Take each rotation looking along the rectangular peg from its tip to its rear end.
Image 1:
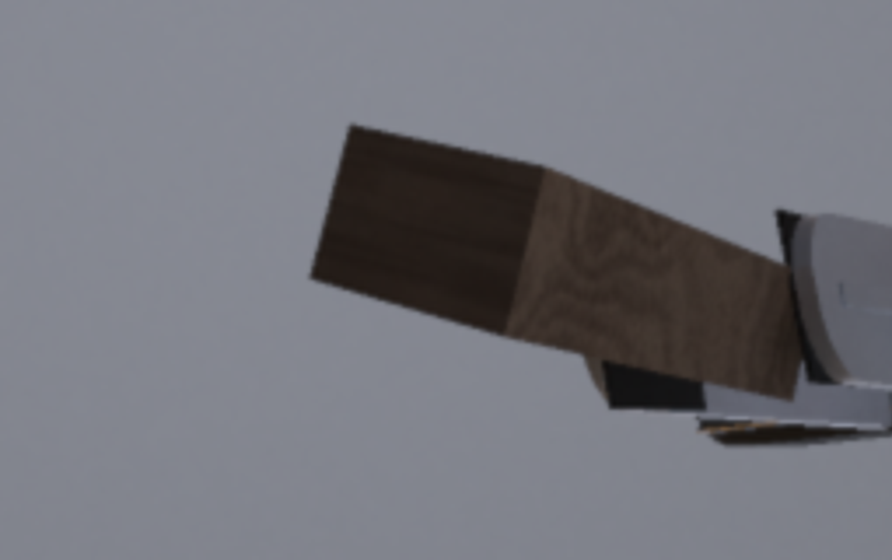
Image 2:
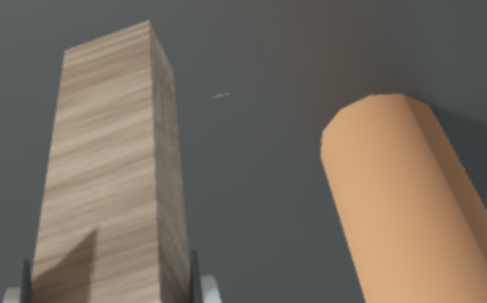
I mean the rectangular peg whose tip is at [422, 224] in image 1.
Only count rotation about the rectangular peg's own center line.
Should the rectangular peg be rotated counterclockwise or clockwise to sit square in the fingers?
Counterclockwise
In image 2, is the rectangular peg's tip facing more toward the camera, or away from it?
Away
